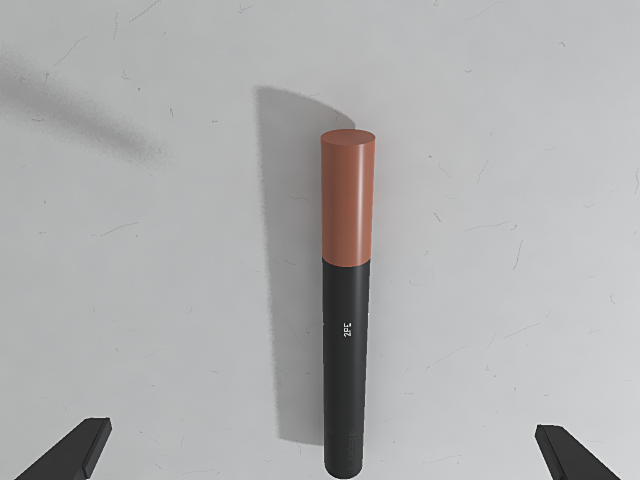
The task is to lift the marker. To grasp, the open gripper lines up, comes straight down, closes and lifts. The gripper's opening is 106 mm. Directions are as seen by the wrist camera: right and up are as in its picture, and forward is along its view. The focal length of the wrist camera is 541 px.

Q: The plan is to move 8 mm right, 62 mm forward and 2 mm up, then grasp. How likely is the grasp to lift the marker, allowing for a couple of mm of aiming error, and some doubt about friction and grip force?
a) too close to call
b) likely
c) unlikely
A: a
